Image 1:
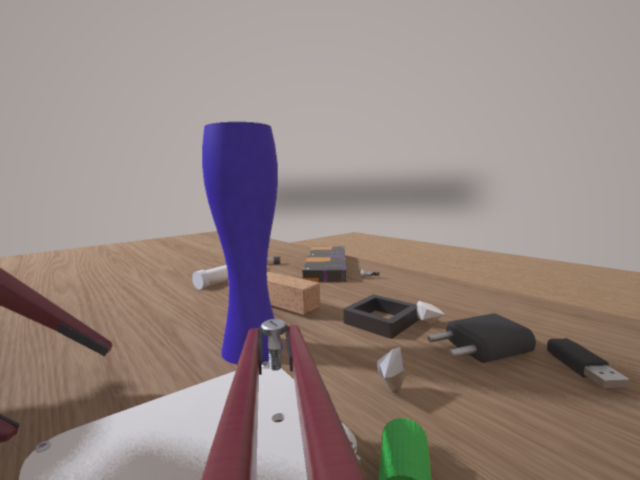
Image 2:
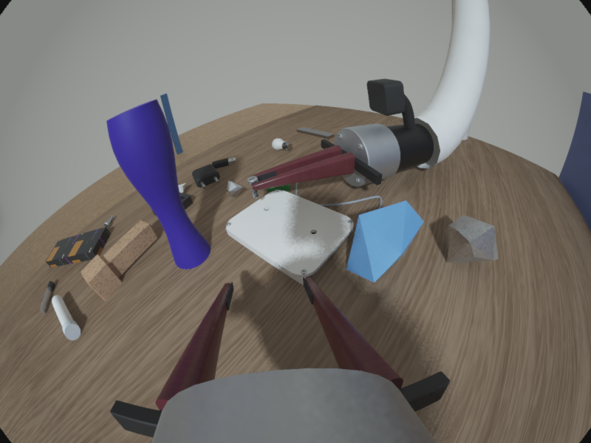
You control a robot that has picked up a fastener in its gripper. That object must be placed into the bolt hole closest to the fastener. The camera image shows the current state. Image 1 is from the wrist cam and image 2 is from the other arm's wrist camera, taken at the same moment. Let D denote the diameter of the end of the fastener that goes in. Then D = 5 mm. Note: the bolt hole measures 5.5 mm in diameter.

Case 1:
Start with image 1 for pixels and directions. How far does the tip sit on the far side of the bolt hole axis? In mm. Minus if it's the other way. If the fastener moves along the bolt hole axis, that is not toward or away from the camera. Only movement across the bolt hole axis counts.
7
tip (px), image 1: x=275, y=368
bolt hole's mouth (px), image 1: x=278, y=417
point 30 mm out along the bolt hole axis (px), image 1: x=274, y=346
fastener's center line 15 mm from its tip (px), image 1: x=274, y=333
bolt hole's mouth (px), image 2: x=266, y=208
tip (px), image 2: x=256, y=196
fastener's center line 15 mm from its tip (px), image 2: x=253, y=182
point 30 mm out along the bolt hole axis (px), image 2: x=261, y=182
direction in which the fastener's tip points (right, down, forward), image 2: [0.08, 0.76, 0.64]
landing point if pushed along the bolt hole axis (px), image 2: x=259, y=211
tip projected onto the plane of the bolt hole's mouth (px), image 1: x=277, y=405
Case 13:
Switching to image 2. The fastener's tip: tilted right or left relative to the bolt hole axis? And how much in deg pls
0 degrees
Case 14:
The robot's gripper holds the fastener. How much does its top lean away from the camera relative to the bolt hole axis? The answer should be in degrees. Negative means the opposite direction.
0
